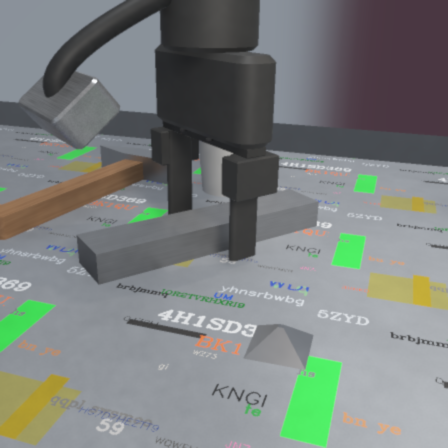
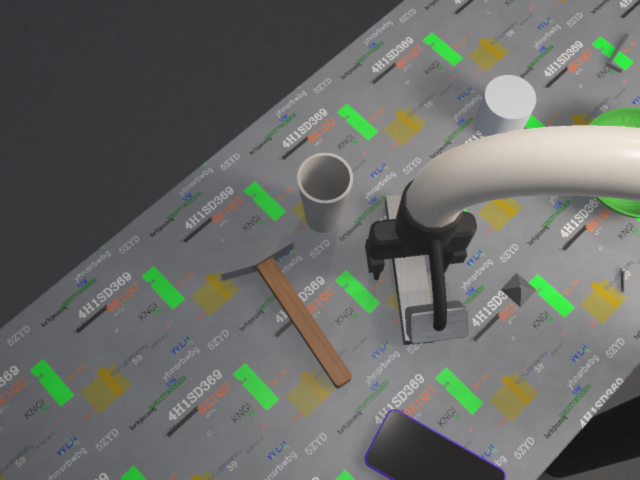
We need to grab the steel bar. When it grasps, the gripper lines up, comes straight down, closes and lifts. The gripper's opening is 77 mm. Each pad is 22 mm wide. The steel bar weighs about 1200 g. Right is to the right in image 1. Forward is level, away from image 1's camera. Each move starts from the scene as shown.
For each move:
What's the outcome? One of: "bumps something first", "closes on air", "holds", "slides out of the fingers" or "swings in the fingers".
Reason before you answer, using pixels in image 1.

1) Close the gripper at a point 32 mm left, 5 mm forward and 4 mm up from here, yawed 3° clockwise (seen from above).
Open fingertips: (145, 212) and (191, 247)
Their height above the table: 9 mm
Way in: a finger hits the steel bar at (204, 228).
Answer: bumps something first

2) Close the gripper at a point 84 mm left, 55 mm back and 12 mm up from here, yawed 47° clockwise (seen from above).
Open fingertips: (48, 280) and (102, 229)
Their height above the table: 17 mm
Way in: clear.
The fingers overlap it by 5 mm from their tips.
They meet a corner or a slope.
That's too steep for friction to hold.
Answer: slides out of the fingers

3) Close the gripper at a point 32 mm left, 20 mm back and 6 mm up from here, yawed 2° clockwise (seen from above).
Open fingertips: (140, 221) and (190, 259)
Their height above the table: 12 mm
Way in: clear.
The fingers overlap it by 10 mm from their tips.
Width at the pads: 36 mm
Once gripped, the pads press on it head-on.
Weight: about 1200 g
Center of mass: (208, 229), 37 mm horizontally from the middle of where it's gripped
That's more twist than the pads can resist.
Answer: swings in the fingers
